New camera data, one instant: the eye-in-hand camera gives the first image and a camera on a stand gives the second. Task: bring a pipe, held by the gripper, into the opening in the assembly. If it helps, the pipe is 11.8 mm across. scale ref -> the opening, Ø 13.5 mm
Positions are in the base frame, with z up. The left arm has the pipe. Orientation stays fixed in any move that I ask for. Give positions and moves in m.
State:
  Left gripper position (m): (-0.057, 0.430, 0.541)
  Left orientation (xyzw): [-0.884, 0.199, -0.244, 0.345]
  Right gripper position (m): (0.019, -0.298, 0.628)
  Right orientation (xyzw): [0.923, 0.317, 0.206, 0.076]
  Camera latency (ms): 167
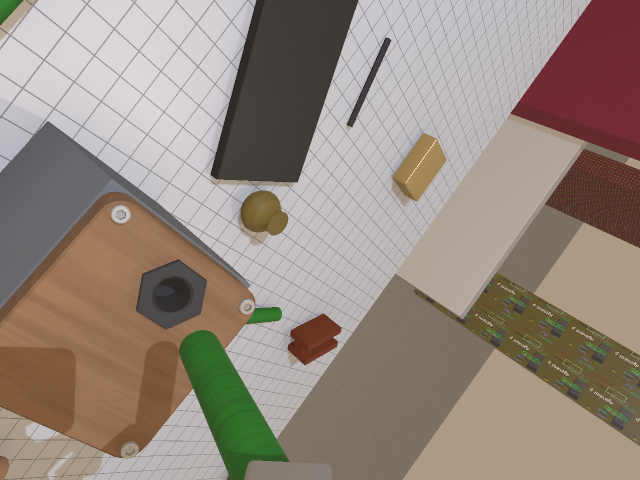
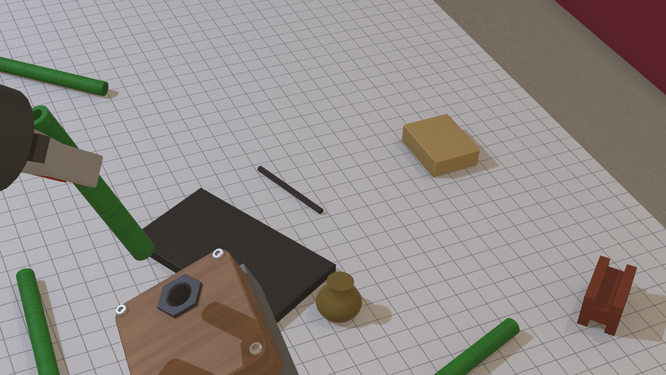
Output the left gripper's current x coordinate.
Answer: -0.057
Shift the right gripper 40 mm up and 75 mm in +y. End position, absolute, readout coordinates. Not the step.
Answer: (0.019, -0.223, 0.668)
